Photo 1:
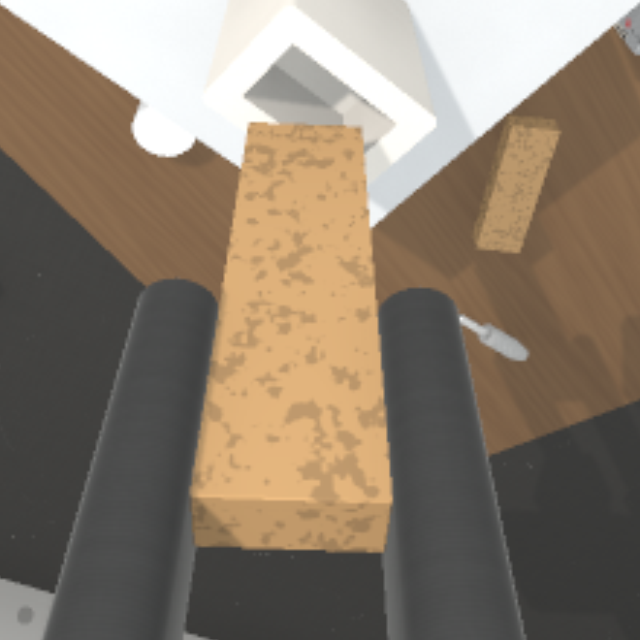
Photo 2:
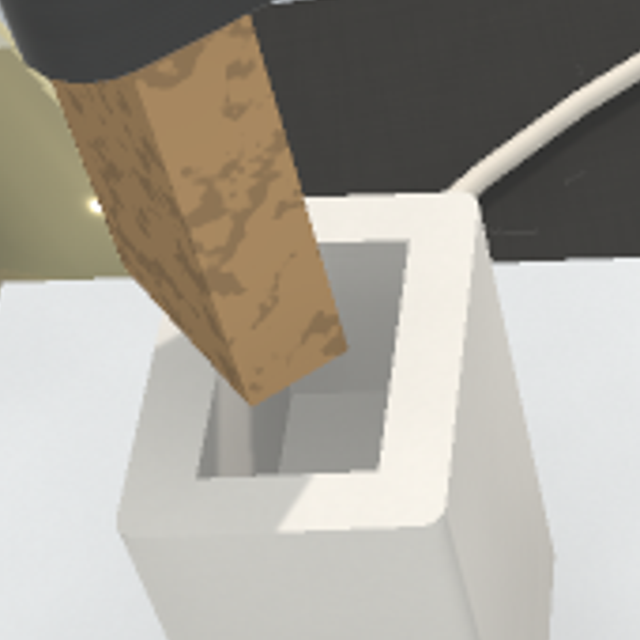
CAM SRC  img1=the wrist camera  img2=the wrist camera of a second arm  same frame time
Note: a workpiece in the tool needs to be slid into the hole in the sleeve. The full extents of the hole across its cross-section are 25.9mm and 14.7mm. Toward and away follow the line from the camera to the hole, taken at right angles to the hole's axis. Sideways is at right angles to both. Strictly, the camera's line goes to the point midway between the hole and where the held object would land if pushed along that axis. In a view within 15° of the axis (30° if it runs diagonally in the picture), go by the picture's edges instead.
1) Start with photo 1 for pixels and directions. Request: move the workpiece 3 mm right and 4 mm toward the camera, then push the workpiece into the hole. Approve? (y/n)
No. Roll the workpiece 38.9° clockwise, as seen from its tail end. Then make that move, and slide it straight in.
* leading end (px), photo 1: (304, 144)
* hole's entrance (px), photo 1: (320, 110)
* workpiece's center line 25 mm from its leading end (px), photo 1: (300, 239)
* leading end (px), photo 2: (235, 310)
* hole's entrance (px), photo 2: (307, 353)
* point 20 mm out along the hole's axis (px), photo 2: (252, 181)
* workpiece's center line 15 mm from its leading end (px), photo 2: (189, 177)
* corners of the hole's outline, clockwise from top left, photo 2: (242, 246), (409, 239), (378, 471), (196, 478)
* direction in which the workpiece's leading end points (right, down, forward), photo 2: [0.02, 0.64, 0.77]
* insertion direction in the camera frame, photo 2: [0.02, 0.64, 0.77]
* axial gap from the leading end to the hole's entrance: 6 mm
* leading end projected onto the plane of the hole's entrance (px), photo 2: (251, 358)
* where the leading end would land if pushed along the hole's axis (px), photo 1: (305, 126)
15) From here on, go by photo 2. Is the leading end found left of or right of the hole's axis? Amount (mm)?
4 mm left
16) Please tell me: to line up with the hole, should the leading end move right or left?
right
